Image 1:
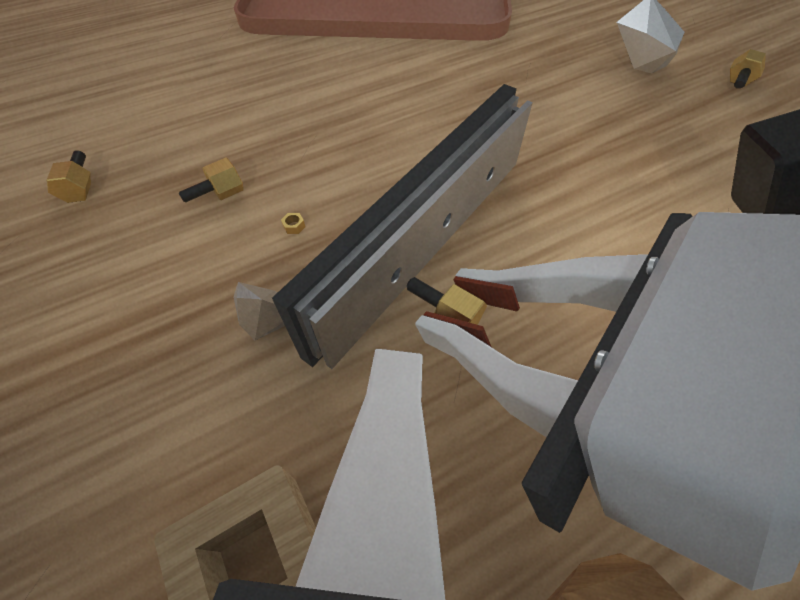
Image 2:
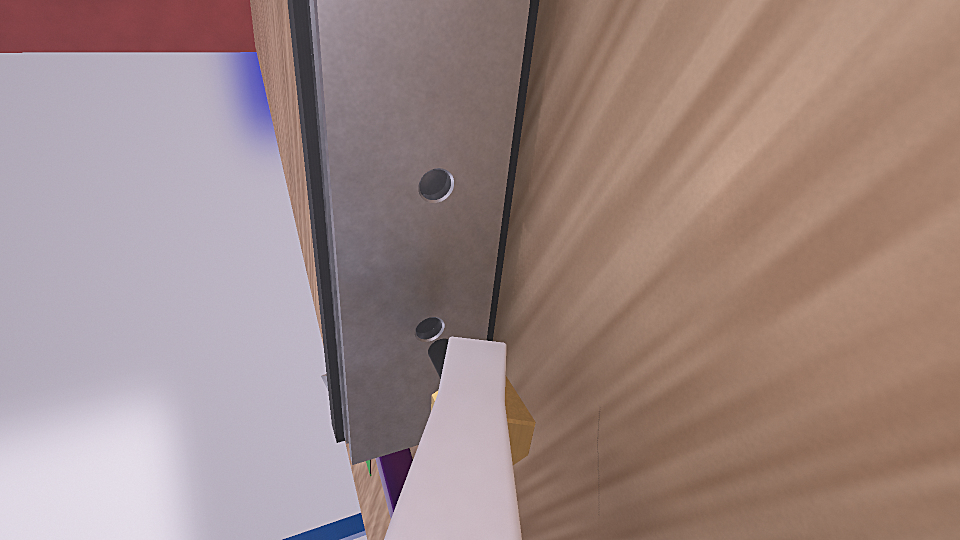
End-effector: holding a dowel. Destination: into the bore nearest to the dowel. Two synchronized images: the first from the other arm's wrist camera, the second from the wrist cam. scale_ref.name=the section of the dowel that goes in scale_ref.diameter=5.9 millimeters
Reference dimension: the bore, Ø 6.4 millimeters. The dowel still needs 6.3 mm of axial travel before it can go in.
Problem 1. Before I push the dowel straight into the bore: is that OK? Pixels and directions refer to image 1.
Yes. It's lined up and straight, so guide it straight in.
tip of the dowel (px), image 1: (409, 282)
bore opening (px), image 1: (396, 275)
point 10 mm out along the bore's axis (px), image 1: (417, 288)
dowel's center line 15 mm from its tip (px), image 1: (442, 302)
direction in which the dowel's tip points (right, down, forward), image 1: [-0.80, -0.50, 0.34]
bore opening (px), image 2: (429, 329)
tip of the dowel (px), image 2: (439, 346)
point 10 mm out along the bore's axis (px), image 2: (445, 358)
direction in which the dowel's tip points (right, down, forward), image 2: [-0.41, -0.54, 0.74]
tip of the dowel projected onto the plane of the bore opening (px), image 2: (429, 328)
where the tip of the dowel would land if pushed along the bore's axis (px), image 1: (396, 275)

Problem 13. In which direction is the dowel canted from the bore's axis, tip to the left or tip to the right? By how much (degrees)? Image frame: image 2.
0°

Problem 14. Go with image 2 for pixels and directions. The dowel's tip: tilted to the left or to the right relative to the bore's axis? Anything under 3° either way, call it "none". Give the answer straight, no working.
none
